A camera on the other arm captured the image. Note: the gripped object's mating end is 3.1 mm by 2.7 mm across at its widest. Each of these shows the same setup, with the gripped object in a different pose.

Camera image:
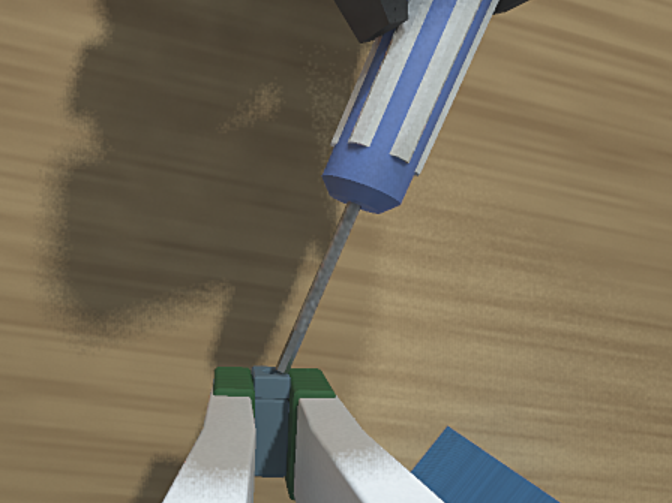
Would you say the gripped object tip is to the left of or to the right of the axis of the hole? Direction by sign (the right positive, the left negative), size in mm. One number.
2.5

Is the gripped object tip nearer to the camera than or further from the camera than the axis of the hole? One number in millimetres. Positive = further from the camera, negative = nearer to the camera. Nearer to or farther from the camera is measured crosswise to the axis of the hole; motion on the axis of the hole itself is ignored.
-1.4

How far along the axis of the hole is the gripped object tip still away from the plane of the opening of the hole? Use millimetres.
0.6 mm

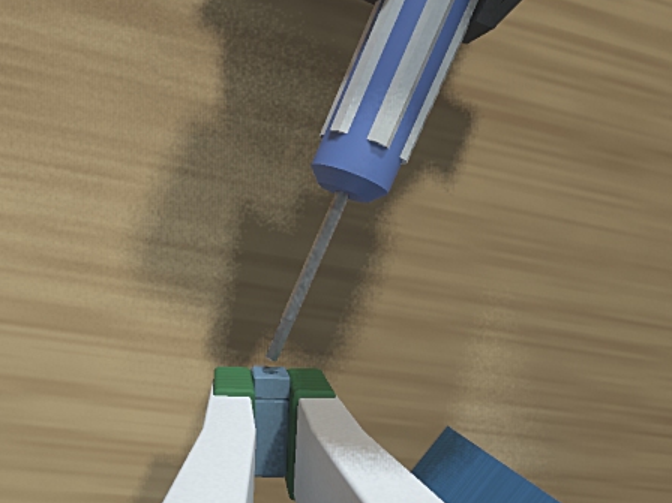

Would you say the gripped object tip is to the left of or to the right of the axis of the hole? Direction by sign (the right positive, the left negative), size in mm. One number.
0.0

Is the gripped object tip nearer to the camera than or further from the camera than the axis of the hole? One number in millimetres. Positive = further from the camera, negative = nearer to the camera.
-0.1

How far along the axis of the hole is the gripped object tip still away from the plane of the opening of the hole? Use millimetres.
3.1 mm

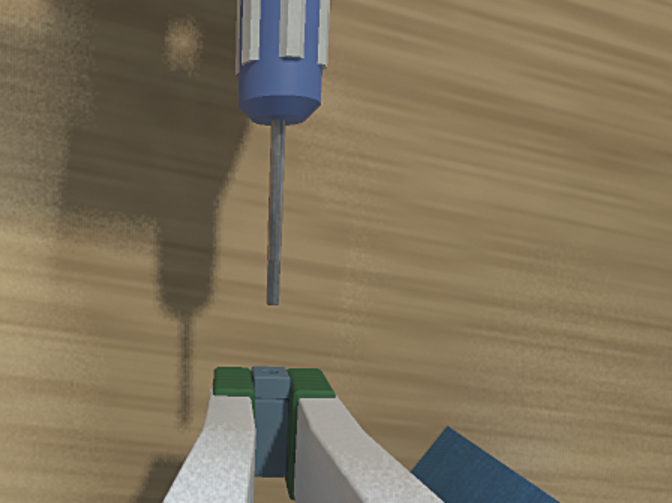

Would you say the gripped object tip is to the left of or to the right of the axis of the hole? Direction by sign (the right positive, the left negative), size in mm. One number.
0.0

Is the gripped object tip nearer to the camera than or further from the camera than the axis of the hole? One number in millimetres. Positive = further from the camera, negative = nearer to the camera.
0.0

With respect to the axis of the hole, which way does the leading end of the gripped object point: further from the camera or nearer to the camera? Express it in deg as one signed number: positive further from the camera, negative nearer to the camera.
0

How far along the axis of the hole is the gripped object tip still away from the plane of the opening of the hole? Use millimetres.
15.5 mm

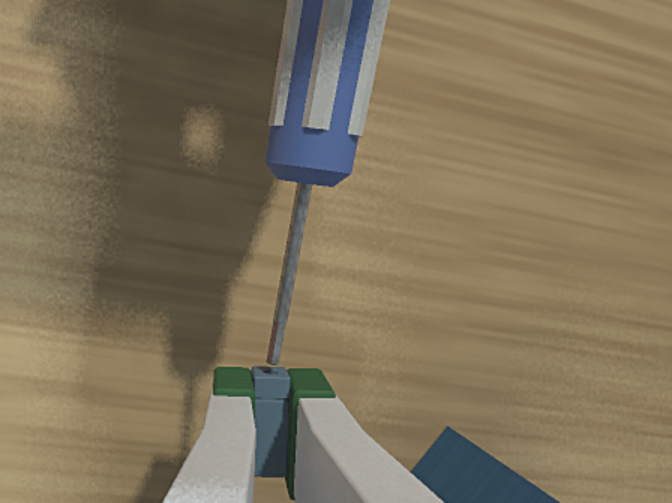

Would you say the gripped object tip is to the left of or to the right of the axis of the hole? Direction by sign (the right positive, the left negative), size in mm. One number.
0.4

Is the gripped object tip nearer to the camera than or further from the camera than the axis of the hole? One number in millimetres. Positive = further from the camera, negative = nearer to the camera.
-1.5

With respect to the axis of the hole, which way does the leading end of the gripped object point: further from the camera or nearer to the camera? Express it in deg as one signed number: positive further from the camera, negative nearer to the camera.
6

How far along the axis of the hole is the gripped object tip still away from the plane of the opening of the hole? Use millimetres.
2.4 mm

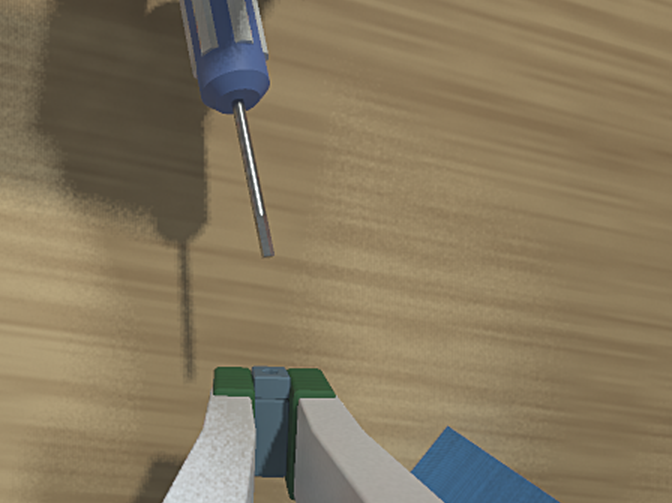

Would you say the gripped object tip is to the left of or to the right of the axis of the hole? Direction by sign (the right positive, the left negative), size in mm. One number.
-1.3

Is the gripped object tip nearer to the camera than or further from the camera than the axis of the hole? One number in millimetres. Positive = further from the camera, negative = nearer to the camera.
6.4

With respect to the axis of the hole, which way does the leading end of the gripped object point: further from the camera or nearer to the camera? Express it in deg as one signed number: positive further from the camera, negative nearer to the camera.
-15

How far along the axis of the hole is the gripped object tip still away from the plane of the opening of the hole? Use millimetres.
25.8 mm

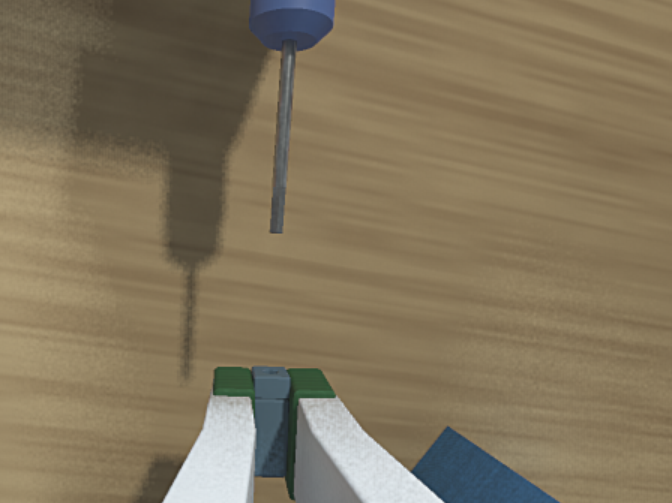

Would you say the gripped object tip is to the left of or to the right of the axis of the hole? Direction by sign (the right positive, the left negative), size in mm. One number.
0.2

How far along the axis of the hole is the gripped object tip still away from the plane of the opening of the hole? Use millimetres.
31.4 mm

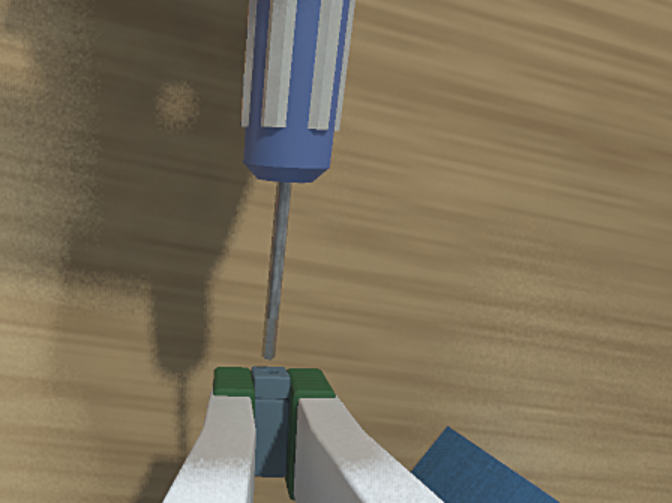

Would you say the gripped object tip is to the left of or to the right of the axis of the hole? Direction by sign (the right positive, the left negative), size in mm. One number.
-0.6

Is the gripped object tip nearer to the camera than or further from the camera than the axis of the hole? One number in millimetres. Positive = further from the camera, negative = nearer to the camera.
0.8

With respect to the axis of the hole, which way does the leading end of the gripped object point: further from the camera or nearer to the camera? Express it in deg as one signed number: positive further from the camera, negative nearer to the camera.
10

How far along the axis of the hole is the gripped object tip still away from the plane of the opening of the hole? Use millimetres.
3.0 mm

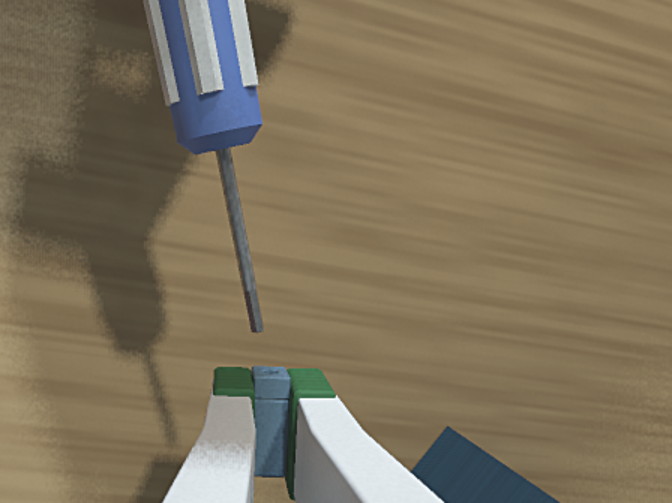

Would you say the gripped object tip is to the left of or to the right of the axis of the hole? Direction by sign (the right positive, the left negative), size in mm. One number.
-3.1

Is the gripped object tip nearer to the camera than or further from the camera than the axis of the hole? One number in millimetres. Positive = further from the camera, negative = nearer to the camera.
-1.5

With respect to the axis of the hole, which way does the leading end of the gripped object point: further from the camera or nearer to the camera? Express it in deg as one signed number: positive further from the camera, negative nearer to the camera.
10

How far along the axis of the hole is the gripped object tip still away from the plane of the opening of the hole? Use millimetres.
9.7 mm
